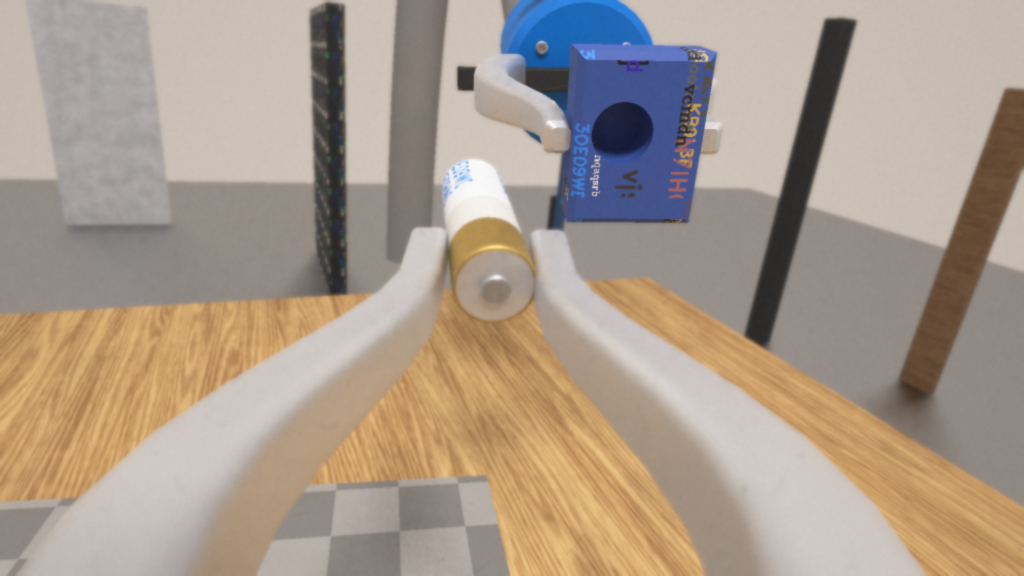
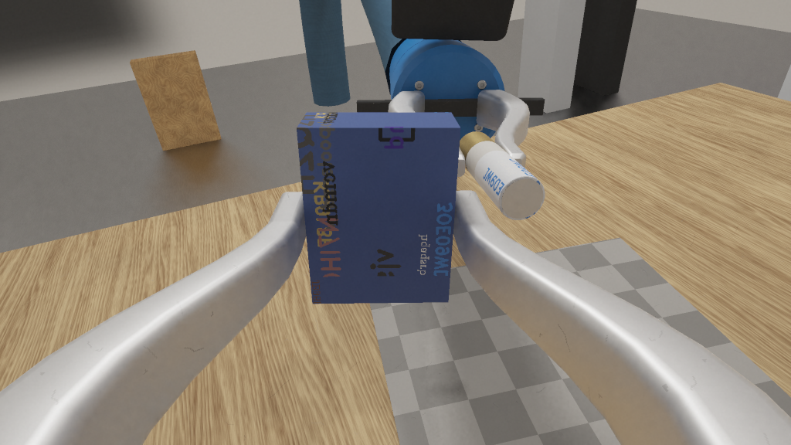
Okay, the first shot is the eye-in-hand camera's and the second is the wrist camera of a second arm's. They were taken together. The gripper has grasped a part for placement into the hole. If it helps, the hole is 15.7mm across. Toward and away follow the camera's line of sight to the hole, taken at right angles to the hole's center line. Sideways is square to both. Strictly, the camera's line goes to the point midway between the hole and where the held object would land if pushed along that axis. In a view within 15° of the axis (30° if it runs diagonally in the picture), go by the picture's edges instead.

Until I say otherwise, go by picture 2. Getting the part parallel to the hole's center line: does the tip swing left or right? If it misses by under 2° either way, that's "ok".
left

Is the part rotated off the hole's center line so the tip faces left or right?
right

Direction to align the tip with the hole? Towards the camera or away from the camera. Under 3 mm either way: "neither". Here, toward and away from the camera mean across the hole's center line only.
towards

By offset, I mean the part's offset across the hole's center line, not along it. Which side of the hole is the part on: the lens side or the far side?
the far side

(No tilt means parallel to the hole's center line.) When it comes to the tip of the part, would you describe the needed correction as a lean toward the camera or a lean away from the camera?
Toward

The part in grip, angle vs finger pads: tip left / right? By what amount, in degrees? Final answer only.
right, 6°
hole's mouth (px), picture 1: (622, 133)
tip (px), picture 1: (472, 188)
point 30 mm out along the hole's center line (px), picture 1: (650, 168)
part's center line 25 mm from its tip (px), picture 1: (481, 228)
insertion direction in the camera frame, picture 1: [-0.03, -0.47, 0.88]
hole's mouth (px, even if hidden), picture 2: (397, 186)
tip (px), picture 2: (522, 199)
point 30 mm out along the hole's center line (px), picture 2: (394, 151)
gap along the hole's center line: 14.2 mm
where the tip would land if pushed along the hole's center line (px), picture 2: (537, 220)
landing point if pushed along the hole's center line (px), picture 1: (473, 170)

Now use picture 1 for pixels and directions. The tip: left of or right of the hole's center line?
left

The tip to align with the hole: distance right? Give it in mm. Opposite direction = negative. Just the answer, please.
38.8
